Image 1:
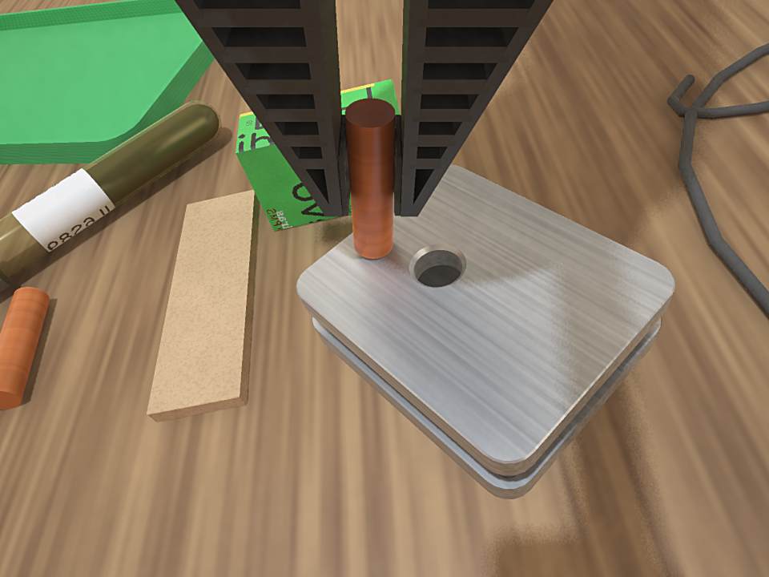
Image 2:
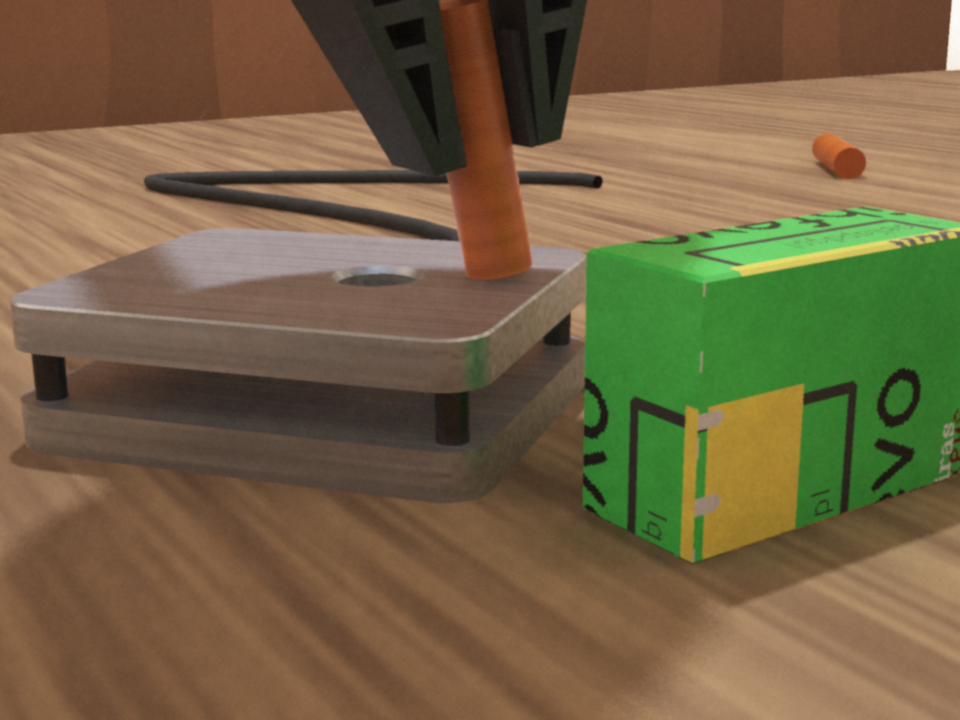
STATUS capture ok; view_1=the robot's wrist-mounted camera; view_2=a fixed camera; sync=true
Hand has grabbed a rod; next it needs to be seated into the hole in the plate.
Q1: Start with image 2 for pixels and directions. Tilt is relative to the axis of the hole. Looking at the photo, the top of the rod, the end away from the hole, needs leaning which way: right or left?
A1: right
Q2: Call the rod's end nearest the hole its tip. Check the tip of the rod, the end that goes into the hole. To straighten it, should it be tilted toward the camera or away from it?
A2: Toward the camera
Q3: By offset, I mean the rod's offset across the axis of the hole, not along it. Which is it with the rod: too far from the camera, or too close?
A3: Too close to the camera, 1.2 mm.
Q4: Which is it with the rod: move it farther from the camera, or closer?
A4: Move it farther from the camera, 1.2 mm.
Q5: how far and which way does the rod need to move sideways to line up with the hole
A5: 20.1 mm left
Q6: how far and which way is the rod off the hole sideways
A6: 20.1 mm right
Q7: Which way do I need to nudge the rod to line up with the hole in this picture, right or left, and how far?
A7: Left, 20.1 mm
